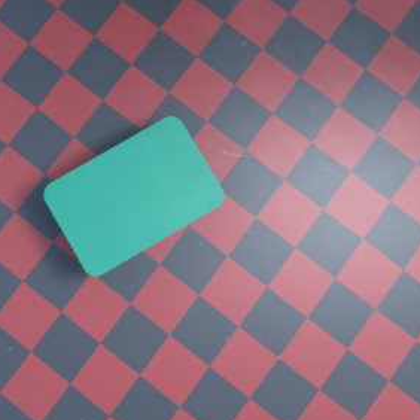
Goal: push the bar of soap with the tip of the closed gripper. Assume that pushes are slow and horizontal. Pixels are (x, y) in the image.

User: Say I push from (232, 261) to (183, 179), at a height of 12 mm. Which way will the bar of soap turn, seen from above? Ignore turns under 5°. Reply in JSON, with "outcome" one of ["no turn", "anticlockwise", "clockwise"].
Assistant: {"outcome": "anticlockwise"}
